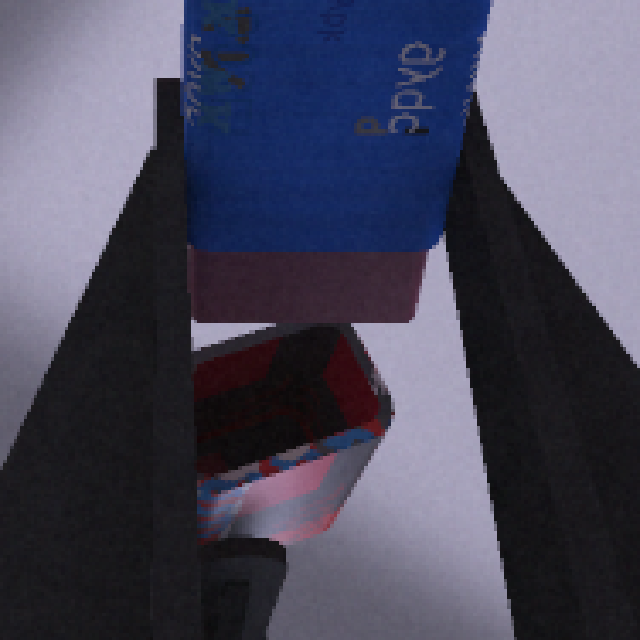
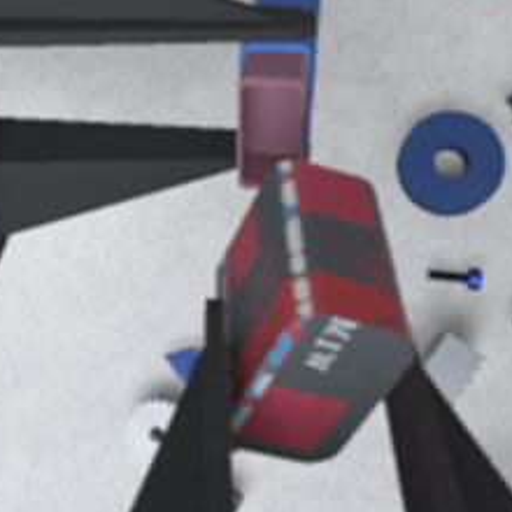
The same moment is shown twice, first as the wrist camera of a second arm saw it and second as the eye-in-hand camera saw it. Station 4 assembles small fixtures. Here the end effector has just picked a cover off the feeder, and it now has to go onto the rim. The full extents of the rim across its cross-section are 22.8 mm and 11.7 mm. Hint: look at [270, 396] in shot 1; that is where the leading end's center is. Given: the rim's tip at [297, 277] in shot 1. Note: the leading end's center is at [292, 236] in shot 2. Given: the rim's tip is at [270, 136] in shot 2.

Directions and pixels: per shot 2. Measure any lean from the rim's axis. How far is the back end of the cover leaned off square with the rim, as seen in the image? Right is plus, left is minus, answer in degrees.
9.1°
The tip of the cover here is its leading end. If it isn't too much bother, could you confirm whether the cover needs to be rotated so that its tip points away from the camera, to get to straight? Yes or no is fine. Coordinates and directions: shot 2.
Yes
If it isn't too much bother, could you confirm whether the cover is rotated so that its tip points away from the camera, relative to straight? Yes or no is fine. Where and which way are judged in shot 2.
No
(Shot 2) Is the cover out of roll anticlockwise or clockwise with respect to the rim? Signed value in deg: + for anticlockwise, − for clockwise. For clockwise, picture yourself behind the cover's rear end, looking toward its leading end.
-22.5
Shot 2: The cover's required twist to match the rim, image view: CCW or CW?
CCW
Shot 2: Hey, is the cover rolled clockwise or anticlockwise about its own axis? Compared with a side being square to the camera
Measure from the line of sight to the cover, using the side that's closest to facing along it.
Clockwise
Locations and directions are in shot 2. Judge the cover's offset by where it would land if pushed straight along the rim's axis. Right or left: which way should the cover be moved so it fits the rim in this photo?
left
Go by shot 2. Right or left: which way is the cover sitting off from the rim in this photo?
right
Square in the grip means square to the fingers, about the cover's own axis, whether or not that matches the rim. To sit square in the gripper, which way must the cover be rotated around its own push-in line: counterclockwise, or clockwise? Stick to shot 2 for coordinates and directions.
It must be rotated counterclockwise, by 20.1 degrees.
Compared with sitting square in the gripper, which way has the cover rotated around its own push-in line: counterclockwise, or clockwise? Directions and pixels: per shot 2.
It has rotated clockwise, by 20.1 degrees.
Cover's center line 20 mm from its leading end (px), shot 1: [241, 466]
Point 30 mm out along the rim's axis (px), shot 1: [278, 443]
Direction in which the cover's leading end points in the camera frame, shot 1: [0.12, -0.65, -0.75]
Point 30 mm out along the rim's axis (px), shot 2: [255, 235]
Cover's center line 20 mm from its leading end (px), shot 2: [306, 335]
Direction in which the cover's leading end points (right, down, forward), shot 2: [0.00, -0.65, 0.76]
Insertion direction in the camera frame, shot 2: [0.15, -0.55, 0.82]
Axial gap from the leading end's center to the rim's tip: 29 mm
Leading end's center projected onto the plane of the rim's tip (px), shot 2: [301, 140]
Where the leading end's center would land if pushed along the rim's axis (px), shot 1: [288, 235]
